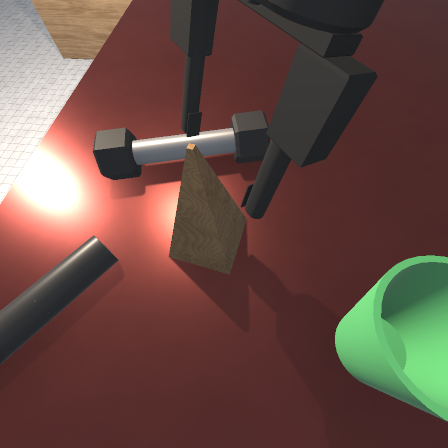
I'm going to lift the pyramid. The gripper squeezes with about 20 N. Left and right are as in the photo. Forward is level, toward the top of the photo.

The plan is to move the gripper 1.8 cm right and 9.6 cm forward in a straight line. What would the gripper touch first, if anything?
Nothing
